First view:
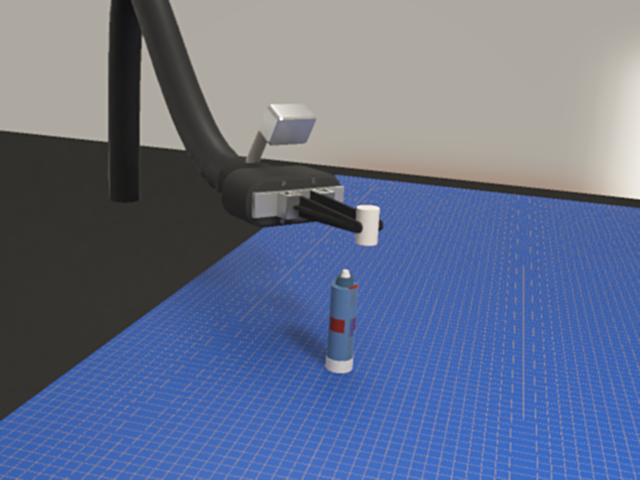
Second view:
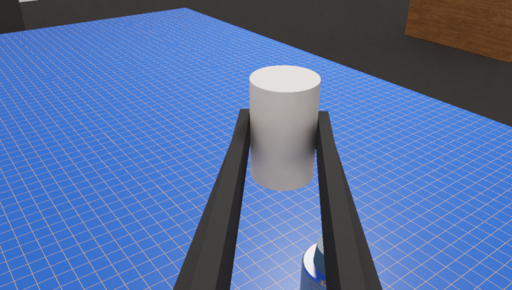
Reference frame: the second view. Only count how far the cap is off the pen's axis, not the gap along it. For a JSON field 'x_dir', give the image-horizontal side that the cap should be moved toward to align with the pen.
right
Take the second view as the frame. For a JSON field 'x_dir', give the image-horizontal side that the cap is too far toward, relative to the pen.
left
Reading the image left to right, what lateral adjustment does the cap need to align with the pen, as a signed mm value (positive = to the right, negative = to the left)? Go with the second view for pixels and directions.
+19.3 mm
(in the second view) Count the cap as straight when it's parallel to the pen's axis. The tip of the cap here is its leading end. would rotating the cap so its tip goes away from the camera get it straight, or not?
no
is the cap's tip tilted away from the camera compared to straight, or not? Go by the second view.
yes
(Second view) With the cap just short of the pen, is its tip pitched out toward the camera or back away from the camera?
Back away from the camera
